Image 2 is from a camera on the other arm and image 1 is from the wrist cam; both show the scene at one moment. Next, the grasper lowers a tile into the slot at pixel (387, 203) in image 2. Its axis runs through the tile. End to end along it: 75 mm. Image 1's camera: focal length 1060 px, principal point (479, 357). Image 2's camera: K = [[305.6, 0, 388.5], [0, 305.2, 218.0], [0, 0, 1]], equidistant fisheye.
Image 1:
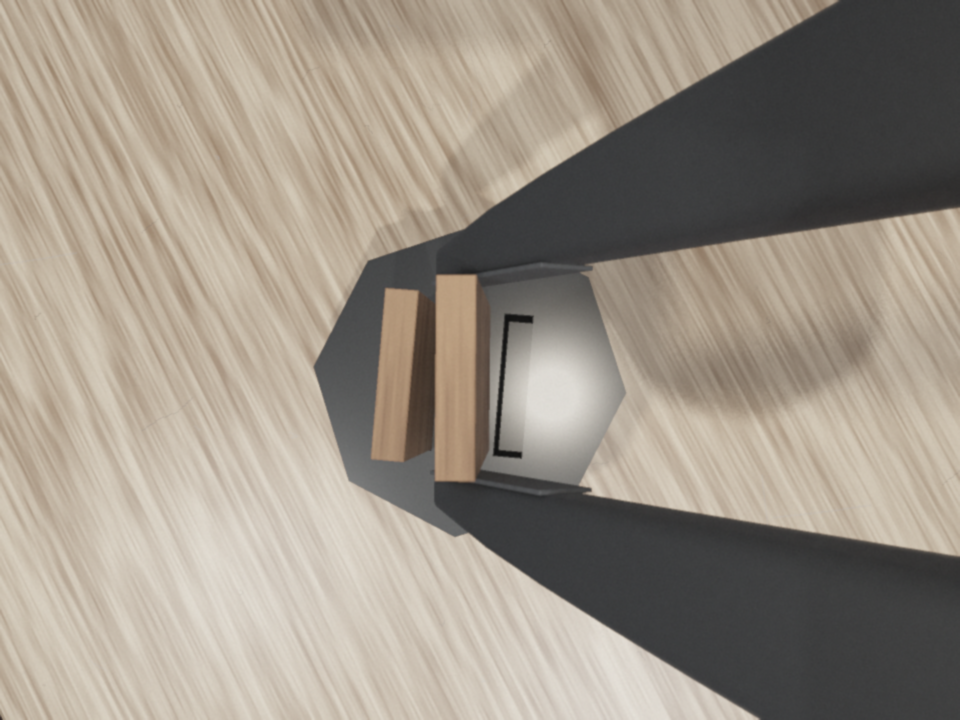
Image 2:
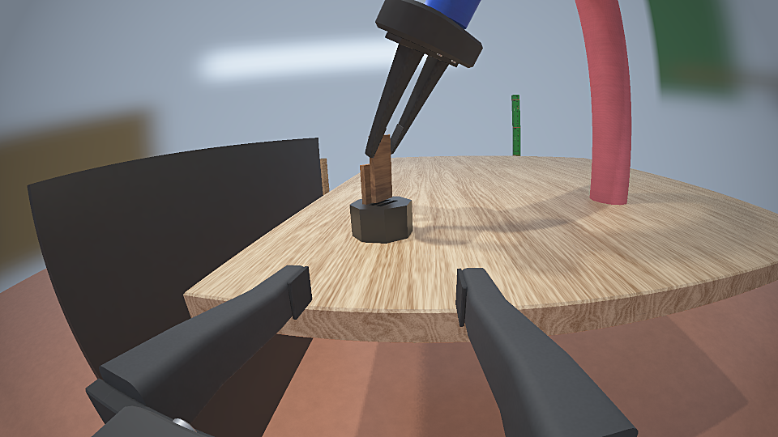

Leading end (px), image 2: (382, 199)
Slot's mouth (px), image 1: (513, 385)
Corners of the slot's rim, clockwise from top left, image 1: (504, 313), (533, 315), (522, 458), (492, 456)
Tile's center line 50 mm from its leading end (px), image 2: (380, 156)
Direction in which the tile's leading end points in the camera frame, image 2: [0.04, 0.95, 0.29]
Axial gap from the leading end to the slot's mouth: 2.8 mm

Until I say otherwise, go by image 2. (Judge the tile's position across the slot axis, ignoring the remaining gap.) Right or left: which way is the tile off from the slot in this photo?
It's off to the left.
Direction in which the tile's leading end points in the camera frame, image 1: [0.04, 0.02, 1.00]
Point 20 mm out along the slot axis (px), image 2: (386, 185)

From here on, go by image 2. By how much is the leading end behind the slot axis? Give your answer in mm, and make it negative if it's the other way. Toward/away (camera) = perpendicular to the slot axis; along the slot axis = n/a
6.3

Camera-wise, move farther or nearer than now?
Nearer
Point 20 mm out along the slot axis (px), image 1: (509, 385)
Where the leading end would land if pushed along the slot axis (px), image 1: (476, 378)

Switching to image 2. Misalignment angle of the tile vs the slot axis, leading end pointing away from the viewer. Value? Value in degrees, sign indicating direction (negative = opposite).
2

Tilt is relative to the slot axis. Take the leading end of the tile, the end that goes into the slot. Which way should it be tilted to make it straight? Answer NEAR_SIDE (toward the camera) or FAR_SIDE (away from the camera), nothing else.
NEAR_SIDE
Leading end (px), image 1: (476, 378)
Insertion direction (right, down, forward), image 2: [0.05, 0.96, 0.27]

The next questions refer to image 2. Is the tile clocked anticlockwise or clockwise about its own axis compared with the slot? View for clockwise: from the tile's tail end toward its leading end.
Anticlockwise

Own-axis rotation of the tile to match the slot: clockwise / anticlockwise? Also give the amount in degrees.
Clockwise, 4 degrees
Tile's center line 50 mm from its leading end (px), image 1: (464, 377)
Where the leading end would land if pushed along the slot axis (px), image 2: (382, 202)
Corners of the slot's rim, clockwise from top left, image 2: (375, 205), (394, 200), (398, 200), (380, 206)

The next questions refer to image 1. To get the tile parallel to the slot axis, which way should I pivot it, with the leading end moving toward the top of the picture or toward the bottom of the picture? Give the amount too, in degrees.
Down, 1 degree

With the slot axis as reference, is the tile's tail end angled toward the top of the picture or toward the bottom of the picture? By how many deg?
Down, 1 degree
